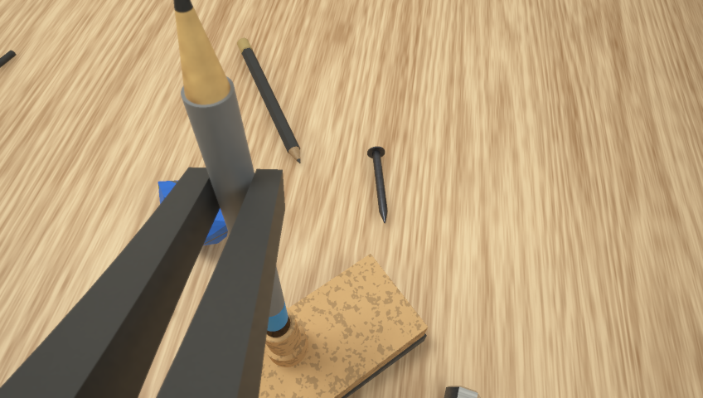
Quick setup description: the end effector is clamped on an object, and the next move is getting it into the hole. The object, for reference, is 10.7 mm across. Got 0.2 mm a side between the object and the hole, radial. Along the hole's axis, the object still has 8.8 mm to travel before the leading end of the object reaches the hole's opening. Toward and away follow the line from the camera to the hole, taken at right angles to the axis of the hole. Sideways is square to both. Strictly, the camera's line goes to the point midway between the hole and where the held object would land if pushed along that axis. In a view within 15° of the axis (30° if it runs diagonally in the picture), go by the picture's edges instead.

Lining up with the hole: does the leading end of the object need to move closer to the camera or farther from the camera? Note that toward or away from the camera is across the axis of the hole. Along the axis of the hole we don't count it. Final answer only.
farther
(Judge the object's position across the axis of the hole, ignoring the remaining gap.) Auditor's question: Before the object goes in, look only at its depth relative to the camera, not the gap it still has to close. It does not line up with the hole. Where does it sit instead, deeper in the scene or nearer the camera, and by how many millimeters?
Nearer the camera, 1.0 mm
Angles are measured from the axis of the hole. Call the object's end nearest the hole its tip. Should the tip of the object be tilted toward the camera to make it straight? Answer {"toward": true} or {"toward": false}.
{"toward": false}
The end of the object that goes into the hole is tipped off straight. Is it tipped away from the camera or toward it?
toward
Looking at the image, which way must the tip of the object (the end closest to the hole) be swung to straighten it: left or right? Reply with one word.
right
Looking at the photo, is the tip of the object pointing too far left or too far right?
It's pointing too far left.
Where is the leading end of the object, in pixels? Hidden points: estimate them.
(274, 319)
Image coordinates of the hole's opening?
(276, 323)
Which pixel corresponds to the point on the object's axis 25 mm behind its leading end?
(265, 288)
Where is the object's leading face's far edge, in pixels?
(269, 309)
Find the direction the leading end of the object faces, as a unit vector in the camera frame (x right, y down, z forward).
[-0.01, 0.61, 0.79]
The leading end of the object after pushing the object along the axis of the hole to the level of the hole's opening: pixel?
(277, 325)
